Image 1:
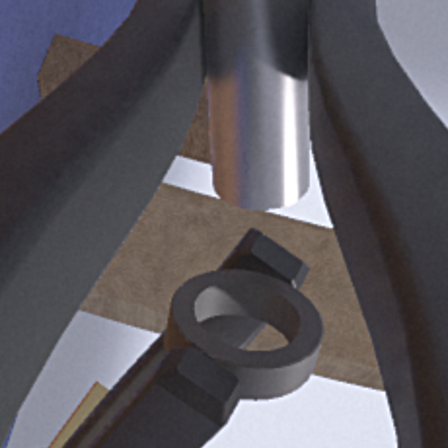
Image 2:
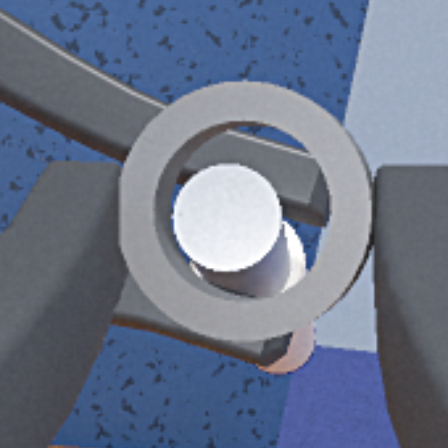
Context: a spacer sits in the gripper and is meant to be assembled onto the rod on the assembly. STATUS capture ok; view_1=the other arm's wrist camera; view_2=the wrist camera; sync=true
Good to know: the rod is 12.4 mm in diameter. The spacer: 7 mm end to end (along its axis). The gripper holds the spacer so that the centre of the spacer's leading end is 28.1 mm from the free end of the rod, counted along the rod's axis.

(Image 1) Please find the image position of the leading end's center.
[248, 315]
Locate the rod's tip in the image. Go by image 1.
[261, 182]
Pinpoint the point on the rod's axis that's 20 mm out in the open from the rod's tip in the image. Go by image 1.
[264, 300]
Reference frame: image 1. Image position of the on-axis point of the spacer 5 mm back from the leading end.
[242, 339]
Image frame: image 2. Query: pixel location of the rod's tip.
[227, 217]
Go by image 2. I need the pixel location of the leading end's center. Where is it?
[254, 211]
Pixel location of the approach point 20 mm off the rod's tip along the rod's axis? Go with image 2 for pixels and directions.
[211, 180]
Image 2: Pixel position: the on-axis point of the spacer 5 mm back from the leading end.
[244, 211]
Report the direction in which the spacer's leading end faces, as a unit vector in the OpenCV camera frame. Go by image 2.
[0.11, 0.03, 0.99]
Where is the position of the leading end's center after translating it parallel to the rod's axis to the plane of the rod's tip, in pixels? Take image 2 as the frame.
[268, 257]
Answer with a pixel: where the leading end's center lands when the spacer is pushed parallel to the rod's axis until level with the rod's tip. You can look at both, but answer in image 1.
[241, 156]
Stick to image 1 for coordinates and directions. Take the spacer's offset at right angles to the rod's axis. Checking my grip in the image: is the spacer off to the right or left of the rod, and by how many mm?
Left, 2.5 mm
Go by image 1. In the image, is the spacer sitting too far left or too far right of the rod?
Left
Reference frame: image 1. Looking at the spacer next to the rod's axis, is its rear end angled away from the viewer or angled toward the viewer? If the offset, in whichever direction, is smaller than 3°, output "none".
none
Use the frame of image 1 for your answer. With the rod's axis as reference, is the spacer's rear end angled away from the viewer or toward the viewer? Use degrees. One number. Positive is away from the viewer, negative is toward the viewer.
-2
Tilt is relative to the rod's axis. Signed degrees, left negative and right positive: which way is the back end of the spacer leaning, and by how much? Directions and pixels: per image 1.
-12°
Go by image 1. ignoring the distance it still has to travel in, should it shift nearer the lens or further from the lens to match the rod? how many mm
nearer the lens, 6.3 mm
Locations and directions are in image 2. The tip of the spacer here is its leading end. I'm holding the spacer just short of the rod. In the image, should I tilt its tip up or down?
Down
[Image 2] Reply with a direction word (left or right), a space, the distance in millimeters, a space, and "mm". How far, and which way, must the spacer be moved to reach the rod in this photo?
left 4.8 mm
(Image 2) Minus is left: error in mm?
4.8 mm
